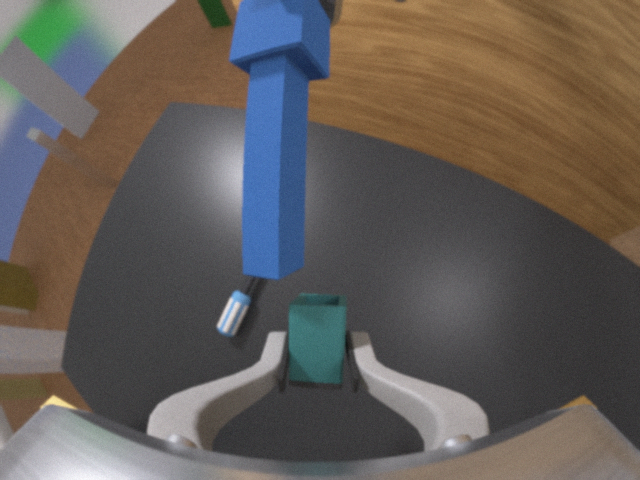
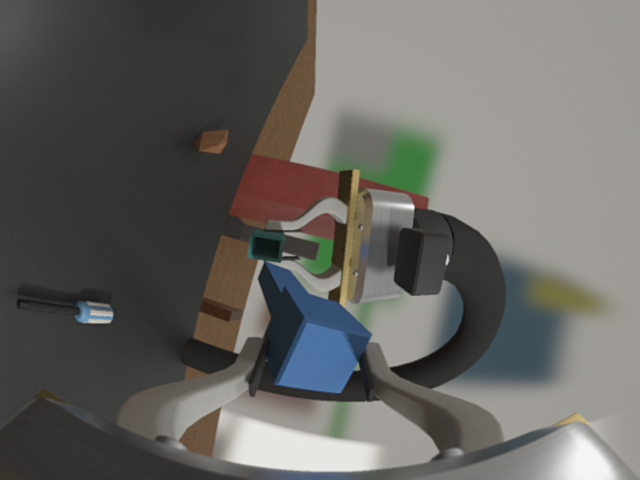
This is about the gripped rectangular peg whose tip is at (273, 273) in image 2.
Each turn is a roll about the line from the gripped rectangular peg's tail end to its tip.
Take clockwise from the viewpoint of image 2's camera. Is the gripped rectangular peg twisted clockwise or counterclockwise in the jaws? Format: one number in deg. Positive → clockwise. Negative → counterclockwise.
22

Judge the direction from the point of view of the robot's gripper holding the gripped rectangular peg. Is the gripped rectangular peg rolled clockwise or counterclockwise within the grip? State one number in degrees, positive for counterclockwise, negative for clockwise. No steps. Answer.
-22

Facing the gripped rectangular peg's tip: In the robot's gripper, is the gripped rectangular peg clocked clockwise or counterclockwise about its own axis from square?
Counterclockwise
